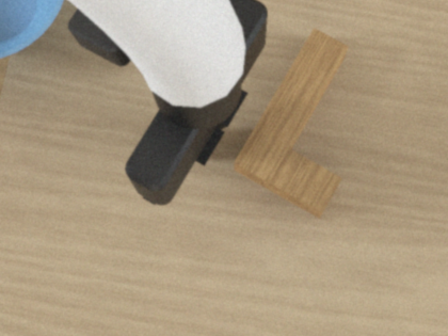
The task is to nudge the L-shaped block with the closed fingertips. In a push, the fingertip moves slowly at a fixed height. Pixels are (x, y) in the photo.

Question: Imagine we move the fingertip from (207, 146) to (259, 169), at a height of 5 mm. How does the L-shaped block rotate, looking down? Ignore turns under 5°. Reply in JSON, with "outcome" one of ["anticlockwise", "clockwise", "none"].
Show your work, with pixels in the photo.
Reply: In the photo, it goes mostly right.
The center of mass is at (294, 128).
The push's line passes below the center of mass.
Pushing right, below the center of mass, turns it counterclockwise.
Answer: {"outcome": "anticlockwise"}
